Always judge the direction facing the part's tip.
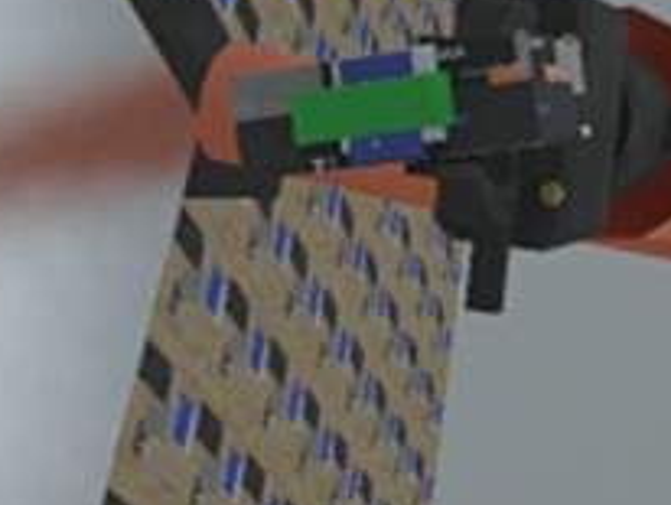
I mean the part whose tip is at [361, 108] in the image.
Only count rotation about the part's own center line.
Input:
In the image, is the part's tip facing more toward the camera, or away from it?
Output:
toward
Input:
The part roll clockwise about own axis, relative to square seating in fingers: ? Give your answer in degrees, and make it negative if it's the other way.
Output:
-13.5
